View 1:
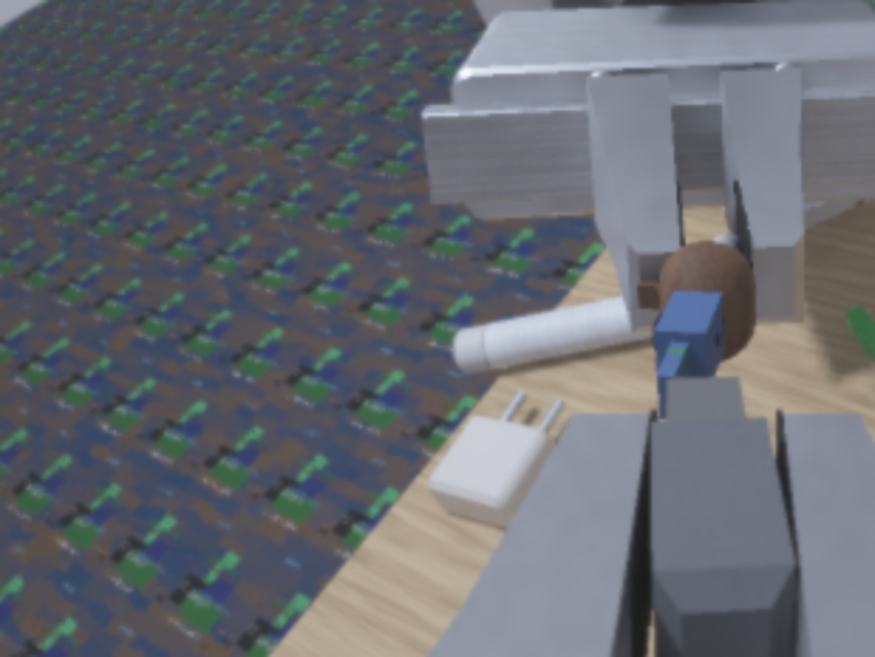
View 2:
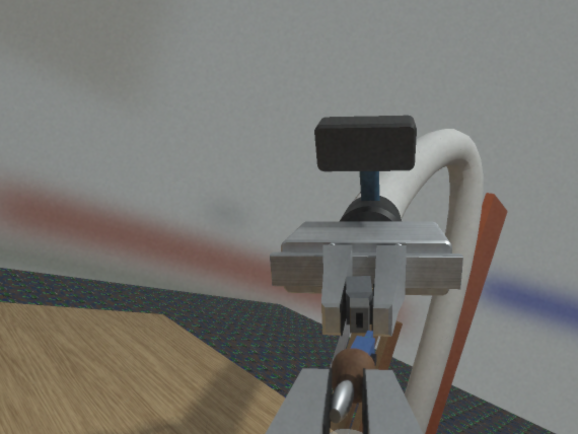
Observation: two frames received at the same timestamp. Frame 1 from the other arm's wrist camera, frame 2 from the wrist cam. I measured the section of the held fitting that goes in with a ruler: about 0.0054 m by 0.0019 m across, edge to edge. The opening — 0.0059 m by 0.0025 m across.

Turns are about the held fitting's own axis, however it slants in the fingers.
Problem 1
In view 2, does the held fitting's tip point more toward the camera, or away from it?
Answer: away
